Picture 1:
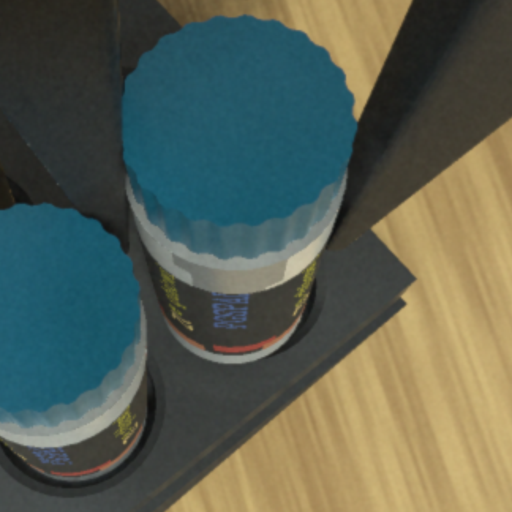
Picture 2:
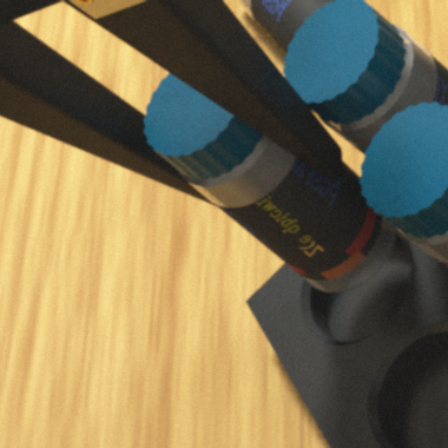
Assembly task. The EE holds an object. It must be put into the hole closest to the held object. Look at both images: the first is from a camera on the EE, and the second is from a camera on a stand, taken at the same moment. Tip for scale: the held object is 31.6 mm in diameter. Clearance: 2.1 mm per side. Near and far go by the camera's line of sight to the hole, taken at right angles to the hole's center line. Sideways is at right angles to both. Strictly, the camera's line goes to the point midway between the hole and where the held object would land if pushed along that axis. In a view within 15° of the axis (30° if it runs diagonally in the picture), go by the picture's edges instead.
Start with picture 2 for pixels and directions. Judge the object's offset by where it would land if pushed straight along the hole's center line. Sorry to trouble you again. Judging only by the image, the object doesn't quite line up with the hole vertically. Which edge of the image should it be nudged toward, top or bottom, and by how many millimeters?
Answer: Bottom, 7.8 mm
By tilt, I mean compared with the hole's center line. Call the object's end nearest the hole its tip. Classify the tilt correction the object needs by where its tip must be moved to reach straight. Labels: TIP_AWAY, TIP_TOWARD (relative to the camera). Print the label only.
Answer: TIP_TOWARD
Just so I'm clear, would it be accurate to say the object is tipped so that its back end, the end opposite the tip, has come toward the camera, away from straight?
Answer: Yes
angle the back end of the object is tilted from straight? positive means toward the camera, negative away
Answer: +3°
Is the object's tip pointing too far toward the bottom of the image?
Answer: Yes
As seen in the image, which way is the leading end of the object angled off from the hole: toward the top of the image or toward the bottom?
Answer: bottom
